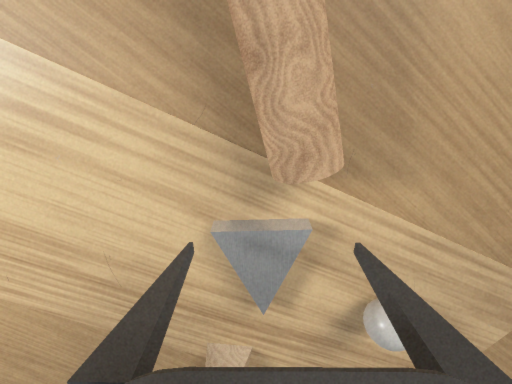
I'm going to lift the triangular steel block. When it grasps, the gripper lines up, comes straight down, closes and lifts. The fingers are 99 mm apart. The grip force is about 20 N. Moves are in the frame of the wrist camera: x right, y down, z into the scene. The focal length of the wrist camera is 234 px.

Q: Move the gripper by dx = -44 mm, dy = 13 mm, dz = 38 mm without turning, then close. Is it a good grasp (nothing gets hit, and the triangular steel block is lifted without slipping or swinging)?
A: No.
